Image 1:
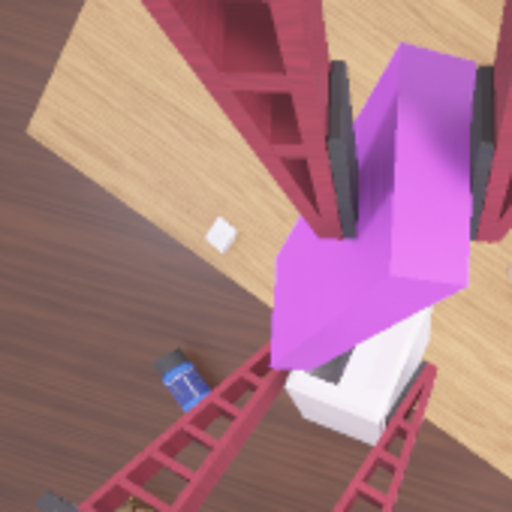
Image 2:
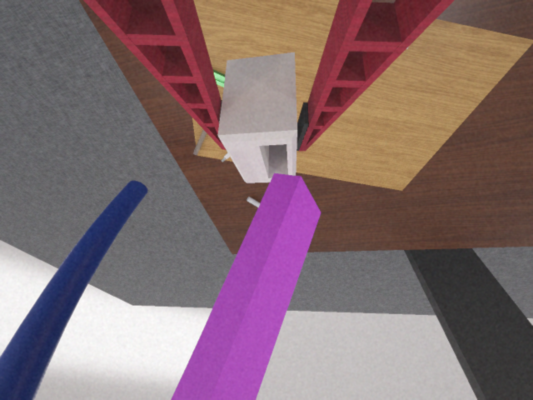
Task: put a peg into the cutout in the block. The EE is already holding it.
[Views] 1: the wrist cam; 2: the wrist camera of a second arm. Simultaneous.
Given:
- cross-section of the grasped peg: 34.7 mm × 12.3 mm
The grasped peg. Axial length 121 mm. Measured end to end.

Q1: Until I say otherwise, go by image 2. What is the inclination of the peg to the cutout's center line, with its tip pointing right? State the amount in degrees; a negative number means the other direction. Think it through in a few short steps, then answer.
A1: Tip at (300, 195)
50 mm back along its center line: (256, 305)
If it were straight, that would be at (304, 316)
The difference has a component of 47.6 px left
At about 2.57 px/mm, that's 47.6 / 2.57 = 18.5 mm
Its back end leans asin(18.5 / 50) = 22° that way, so its tip points right
Answer: +22
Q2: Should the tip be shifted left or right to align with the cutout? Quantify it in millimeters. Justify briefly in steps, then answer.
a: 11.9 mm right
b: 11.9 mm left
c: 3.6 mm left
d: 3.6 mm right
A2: Tip at (300, 195), cutout at (275, 164)
Gap along the axis ≈ 20.2 mm
Pushed straight in, it lands at (298, 157)
Its miss has a component of 22.9 px right
Scale that way ≈ 1.93 px/mm
Offset = 22.9 / 1.93 = 11.9 mm
Answer: b
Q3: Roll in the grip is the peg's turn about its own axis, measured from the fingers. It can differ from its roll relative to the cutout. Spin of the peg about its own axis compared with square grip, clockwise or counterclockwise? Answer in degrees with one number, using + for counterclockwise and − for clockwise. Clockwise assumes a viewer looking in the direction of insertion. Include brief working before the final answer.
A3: Across its tip, its midline runs from (288, 192) to (312, 197)
Square in the fingers, that would run from (288, 193) to (312, 197)
So it's rolled about 2° clockwise
Answer: -2
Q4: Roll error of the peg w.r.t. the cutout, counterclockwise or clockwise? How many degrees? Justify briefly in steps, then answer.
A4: Across its tip, its midline runs from (288, 192) to (312, 197)
Matched to the cutout, that would run from (287, 190) to (312, 199)
So it's rolled about 21° counterclockwise
Answer: counterclockwise, 21°
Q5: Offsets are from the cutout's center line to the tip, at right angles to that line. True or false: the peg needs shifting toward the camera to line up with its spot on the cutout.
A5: False
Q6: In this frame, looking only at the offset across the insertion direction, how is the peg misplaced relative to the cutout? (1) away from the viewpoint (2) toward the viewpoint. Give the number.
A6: 2
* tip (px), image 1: (292, 314)
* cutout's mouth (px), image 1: (341, 334)
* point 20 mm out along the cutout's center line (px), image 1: (335, 312)
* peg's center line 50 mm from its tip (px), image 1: (328, 277)
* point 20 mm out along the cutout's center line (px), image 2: (275, 199)
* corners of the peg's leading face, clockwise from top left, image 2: (274, 173), (300, 176), (320, 212), (299, 207)
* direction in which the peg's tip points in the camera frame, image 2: [0.39, -0.88, 0.28]
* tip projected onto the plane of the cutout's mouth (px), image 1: (302, 336)
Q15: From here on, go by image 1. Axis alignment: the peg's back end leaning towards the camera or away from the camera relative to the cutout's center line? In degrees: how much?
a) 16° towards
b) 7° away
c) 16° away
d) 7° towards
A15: a
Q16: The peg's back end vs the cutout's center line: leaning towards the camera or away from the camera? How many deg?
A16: towards, 16°
